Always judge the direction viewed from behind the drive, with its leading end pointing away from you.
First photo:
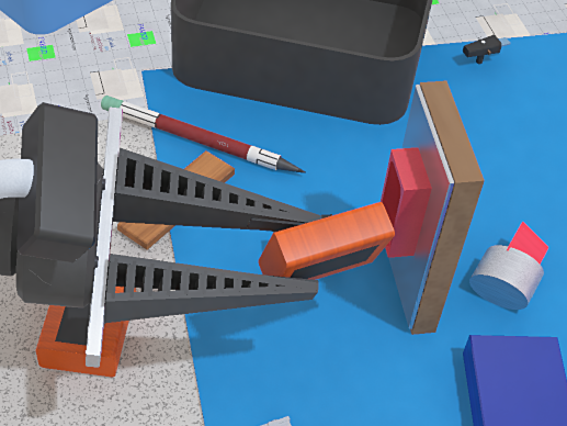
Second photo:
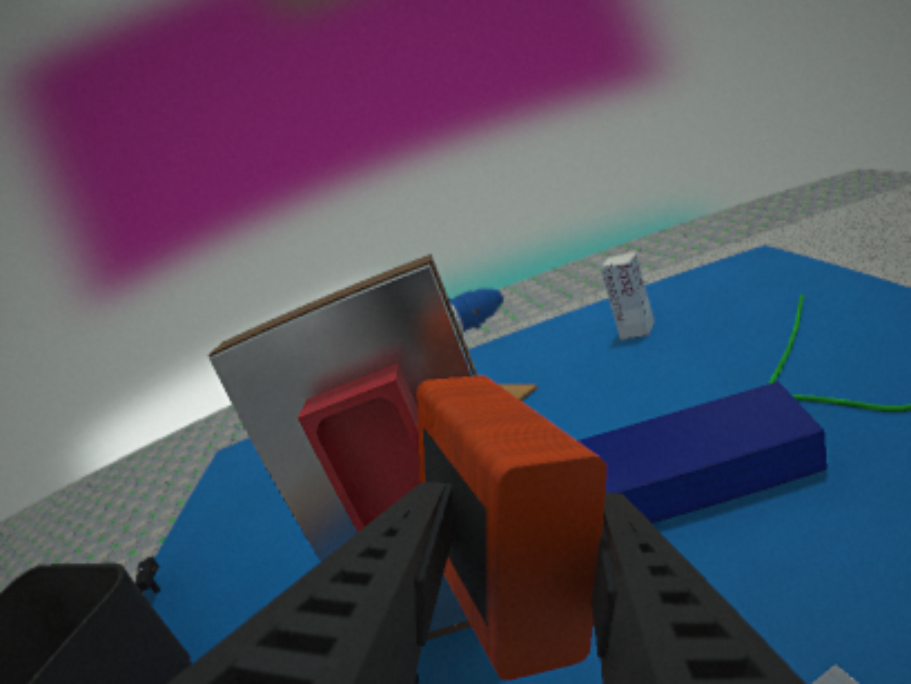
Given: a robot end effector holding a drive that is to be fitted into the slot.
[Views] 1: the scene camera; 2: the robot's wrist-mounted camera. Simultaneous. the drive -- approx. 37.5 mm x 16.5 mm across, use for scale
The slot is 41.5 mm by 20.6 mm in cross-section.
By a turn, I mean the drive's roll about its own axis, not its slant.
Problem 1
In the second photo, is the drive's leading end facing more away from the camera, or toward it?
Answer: away
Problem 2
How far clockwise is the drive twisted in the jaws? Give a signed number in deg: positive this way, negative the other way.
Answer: -2
